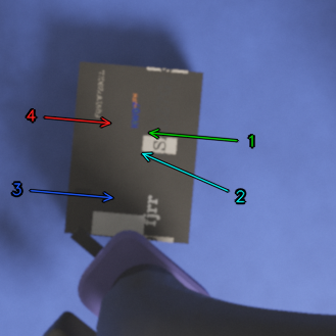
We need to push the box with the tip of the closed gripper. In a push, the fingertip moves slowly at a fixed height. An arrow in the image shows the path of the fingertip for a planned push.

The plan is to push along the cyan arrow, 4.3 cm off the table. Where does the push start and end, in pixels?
From (227, 190) to (142, 153)

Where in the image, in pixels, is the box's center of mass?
(133, 153)

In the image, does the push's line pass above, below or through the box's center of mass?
Through it

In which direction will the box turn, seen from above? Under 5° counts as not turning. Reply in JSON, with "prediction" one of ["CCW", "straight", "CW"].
{"prediction": "straight"}
